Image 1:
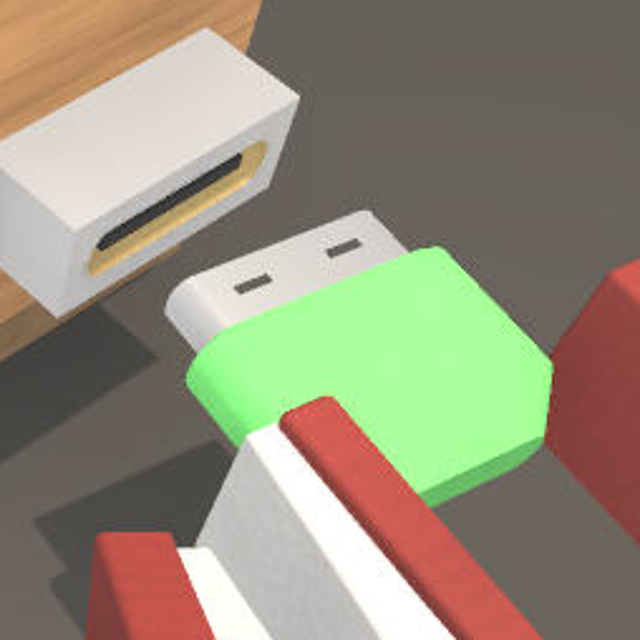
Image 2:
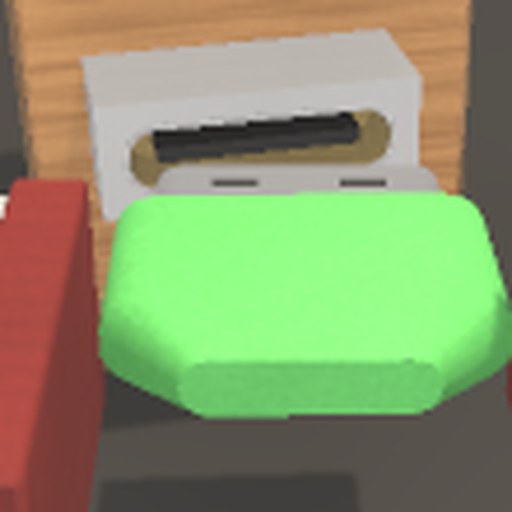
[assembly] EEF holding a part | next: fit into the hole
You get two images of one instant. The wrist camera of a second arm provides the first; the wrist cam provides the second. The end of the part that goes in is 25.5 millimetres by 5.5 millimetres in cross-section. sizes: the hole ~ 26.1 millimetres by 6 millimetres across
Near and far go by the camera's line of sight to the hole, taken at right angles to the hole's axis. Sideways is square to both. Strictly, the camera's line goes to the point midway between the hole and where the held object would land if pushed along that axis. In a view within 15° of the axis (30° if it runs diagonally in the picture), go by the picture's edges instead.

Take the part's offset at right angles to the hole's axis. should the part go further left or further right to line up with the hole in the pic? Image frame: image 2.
further left
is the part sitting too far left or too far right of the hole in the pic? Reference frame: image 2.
too far right
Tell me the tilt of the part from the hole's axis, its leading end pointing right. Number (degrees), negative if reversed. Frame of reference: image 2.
10.0
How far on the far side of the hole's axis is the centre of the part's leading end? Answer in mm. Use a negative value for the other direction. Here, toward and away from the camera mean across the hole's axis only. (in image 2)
-0.3
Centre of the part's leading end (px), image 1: (268, 261)
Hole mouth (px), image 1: (179, 207)
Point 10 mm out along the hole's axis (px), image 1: (248, 263)
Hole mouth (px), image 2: (262, 148)
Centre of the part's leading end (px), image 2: (297, 191)
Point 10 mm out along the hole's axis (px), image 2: (282, 193)
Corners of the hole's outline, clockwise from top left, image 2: (127, 133), (390, 107), (389, 162), (132, 190)
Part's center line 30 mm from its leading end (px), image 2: (310, 384)
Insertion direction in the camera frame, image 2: [-0.21, -0.51, 0.83]
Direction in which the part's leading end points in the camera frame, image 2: [-0.03, -0.54, 0.84]
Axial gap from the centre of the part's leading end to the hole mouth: 11.4 mm
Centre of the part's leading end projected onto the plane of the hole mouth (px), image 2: (272, 140)
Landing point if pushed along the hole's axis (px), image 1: (188, 197)
